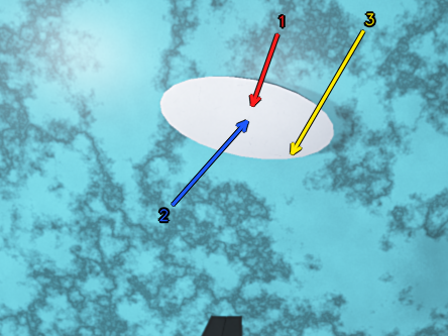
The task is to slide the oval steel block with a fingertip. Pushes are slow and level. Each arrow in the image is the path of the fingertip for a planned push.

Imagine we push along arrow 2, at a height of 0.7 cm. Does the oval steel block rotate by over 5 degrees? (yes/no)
no
